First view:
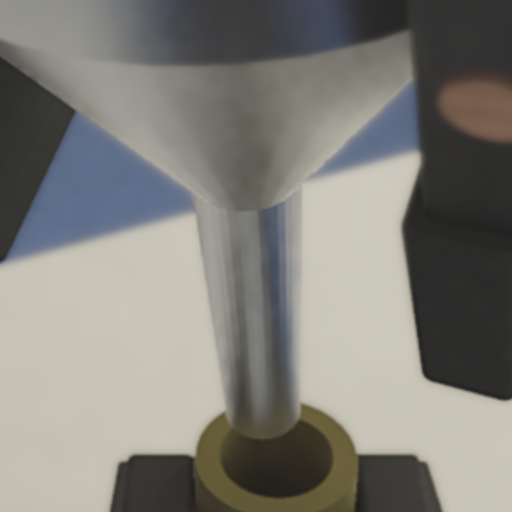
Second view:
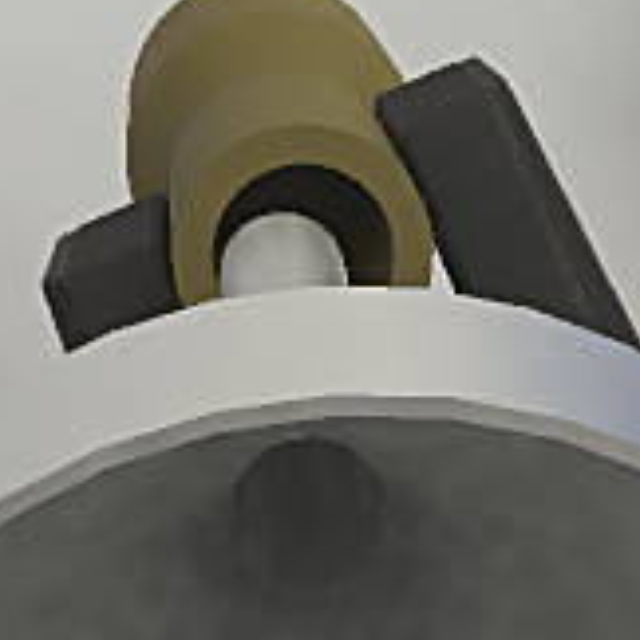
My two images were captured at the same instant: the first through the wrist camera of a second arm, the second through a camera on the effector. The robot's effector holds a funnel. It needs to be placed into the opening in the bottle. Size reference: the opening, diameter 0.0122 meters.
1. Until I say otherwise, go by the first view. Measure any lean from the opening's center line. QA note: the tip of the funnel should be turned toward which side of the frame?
Left

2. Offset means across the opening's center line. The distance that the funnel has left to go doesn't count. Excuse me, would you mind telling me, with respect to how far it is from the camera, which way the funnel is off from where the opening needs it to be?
Too far from the camera

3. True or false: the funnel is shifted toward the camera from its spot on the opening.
False

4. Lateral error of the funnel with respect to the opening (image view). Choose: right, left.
Left

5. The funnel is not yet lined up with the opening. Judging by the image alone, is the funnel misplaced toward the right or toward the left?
Toward the left

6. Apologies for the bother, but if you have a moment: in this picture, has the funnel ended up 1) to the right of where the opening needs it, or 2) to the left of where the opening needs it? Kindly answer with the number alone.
2

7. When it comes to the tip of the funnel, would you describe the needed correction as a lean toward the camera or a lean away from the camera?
Toward
